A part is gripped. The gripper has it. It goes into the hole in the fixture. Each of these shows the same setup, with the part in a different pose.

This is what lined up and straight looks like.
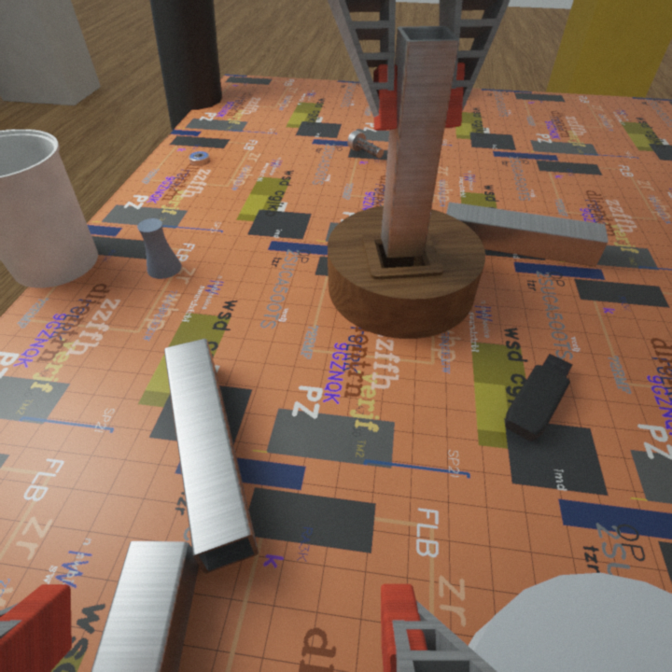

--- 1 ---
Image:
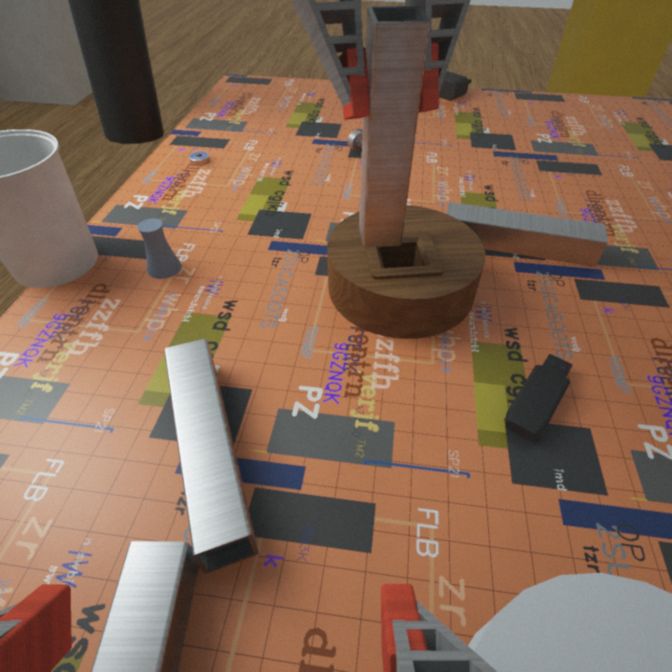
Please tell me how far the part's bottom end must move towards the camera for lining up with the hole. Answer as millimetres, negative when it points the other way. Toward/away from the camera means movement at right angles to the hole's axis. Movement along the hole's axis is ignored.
-2.5
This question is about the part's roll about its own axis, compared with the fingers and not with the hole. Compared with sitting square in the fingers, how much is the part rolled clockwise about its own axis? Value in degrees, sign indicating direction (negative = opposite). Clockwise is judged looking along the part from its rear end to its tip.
9.4
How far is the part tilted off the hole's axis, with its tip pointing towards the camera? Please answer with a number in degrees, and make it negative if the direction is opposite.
-2.9
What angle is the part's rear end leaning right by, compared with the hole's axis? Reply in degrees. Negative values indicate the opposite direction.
0.4
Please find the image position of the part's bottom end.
x=380, y=234
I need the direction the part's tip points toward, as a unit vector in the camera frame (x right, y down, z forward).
[-0.01, 0.65, 0.76]
